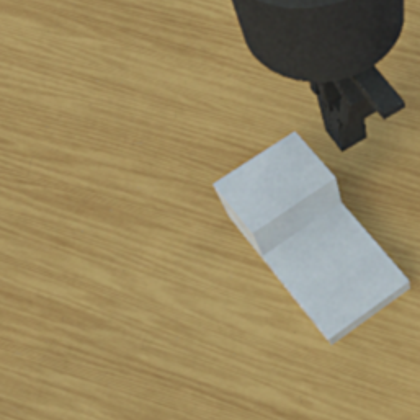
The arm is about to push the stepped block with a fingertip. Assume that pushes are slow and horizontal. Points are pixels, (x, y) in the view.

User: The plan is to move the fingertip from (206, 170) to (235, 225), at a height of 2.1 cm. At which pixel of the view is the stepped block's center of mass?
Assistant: (297, 220)

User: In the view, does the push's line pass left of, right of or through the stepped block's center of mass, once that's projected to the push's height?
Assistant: Left of it

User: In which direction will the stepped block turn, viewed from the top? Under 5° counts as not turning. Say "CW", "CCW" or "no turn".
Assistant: CCW
